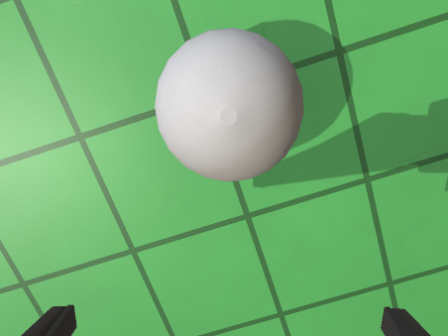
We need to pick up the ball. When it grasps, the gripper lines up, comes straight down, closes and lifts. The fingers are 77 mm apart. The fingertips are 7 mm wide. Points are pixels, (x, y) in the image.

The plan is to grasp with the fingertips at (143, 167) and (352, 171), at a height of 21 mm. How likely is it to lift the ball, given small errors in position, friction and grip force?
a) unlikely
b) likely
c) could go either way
a
